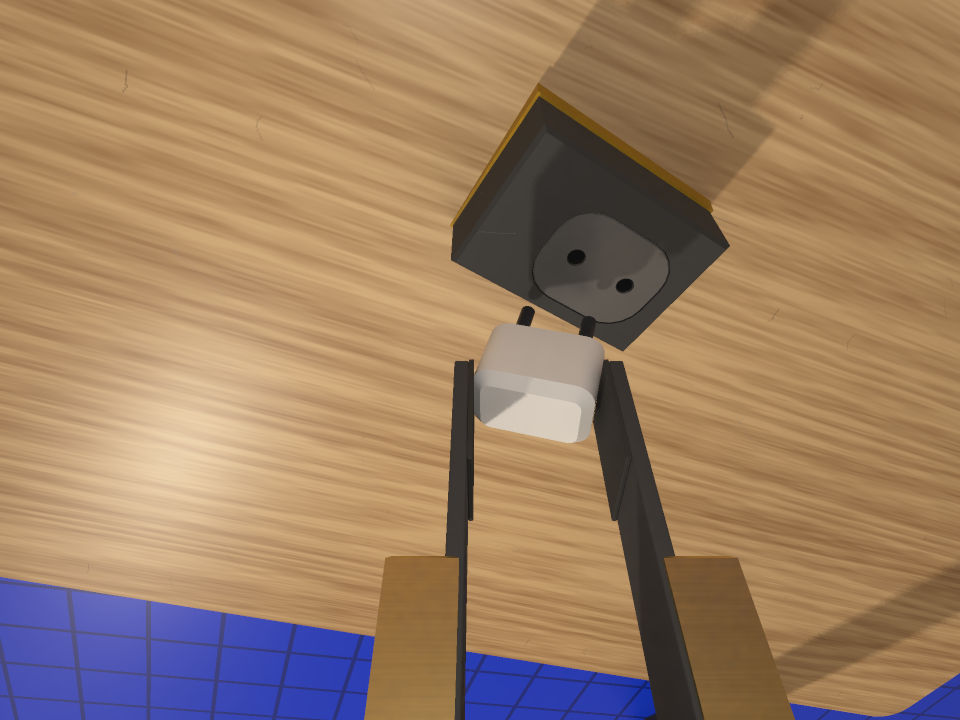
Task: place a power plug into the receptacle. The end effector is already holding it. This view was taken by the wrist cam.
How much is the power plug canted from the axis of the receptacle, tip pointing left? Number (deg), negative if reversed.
-16

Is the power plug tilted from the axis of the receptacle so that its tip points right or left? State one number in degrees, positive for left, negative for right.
-16

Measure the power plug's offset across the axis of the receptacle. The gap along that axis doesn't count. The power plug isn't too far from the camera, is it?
Yes, it is.

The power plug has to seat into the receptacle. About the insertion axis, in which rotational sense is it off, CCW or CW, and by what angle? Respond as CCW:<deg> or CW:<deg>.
CCW:32

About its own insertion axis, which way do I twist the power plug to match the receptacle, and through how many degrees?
Clockwise, through 32 degrees.

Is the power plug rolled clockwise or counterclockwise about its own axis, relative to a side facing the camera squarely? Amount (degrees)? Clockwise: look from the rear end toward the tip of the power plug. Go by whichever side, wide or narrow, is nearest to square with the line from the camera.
counterclockwise, 8°
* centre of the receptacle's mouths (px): [601, 272]
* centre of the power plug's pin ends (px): [558, 315]
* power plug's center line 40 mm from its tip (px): [531, 407]
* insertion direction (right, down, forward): [0.00, -0.65, 0.76]
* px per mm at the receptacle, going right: 3.4
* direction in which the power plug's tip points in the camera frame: [0.27, -0.65, 0.71]
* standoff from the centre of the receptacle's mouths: 0.0067 m
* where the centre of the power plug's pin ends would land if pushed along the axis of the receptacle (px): [556, 302]
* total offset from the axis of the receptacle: 0.0170 m
